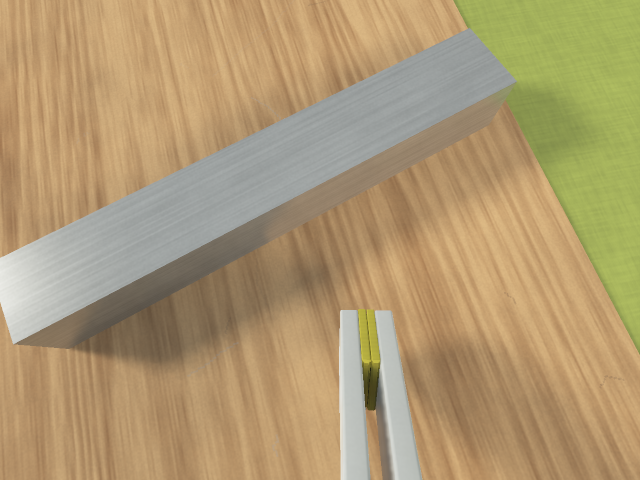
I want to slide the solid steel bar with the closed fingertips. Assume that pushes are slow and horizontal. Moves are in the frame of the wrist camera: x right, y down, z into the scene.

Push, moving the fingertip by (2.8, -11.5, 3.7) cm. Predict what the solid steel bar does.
It slides, and turns counterclockwise by about 25° (seen from above).

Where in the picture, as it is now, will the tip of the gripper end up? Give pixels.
(427, 13)

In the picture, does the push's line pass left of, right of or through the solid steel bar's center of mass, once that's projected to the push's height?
Right of it
